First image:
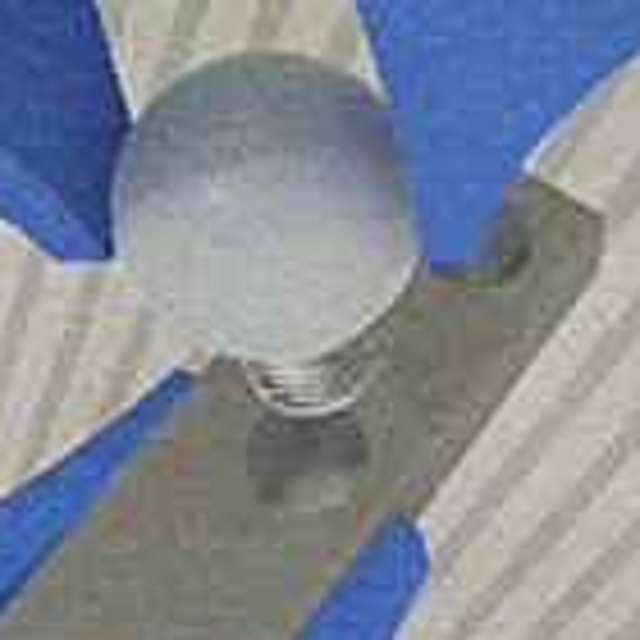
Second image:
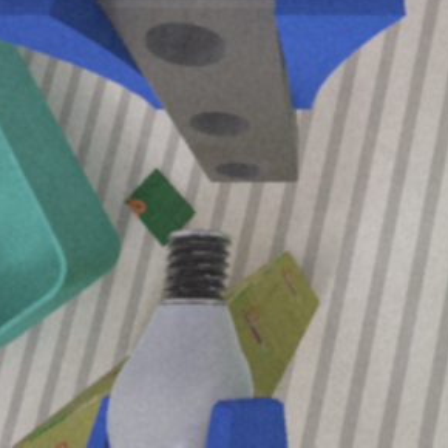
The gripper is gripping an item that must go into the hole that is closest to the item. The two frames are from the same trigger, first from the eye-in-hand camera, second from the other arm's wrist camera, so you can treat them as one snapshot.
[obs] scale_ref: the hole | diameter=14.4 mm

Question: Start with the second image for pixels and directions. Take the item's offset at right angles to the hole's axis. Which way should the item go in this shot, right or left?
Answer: It should go right.

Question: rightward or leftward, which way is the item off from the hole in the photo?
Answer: leftward

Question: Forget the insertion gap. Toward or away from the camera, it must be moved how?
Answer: Toward the camera
